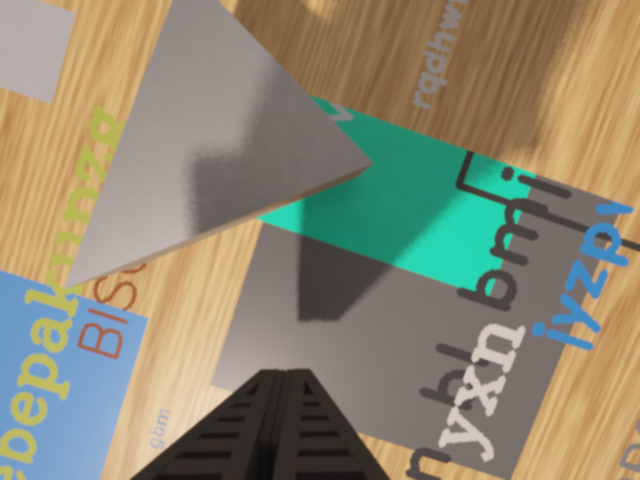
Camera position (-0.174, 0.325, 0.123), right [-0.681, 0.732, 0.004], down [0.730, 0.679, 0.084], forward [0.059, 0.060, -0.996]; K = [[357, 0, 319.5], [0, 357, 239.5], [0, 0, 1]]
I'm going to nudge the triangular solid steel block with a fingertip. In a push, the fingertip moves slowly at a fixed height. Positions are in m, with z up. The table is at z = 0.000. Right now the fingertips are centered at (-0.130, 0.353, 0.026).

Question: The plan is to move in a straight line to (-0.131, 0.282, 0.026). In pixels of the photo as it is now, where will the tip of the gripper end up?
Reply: (91, 217)

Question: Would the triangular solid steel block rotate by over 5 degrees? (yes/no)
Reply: yes
